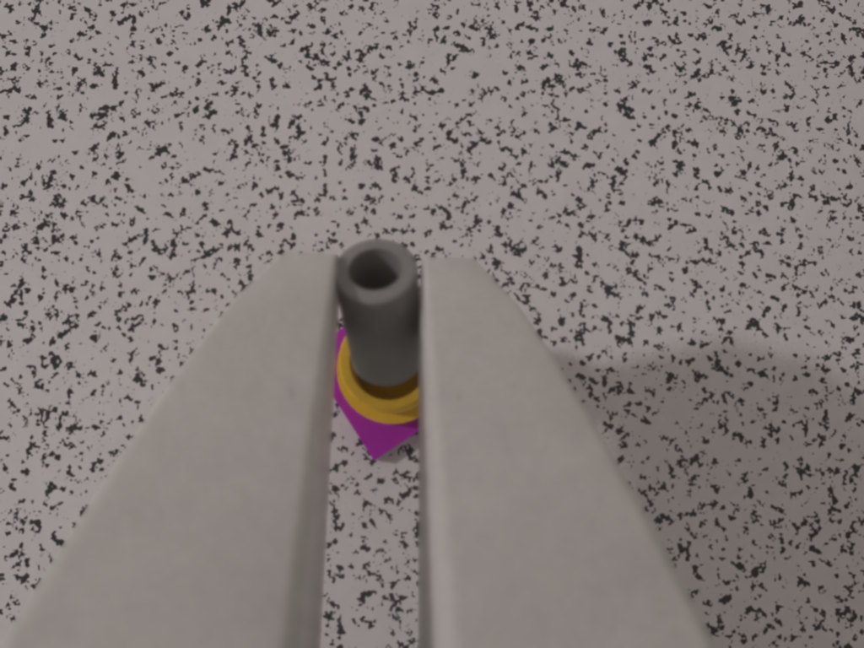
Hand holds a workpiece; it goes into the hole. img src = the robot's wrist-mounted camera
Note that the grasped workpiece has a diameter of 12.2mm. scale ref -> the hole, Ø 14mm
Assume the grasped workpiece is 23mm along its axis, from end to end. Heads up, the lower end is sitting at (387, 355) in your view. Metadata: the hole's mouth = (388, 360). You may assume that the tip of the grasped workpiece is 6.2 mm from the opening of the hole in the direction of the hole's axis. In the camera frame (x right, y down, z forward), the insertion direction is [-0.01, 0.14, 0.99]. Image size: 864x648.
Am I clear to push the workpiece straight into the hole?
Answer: Not yet. Swing the workpiece's top 3° to the right and 27° toward the bottom of the picture, pivoting on its lower end. Then guide it straight in.
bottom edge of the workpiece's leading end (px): (385, 386)
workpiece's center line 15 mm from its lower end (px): (379, 302)
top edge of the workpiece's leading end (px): (389, 325)
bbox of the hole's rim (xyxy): [349, 321, 428, 400]
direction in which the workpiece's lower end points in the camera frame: [0.03, 0.58, 0.82]
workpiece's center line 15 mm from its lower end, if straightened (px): (383, 345)
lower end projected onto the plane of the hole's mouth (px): (388, 358)
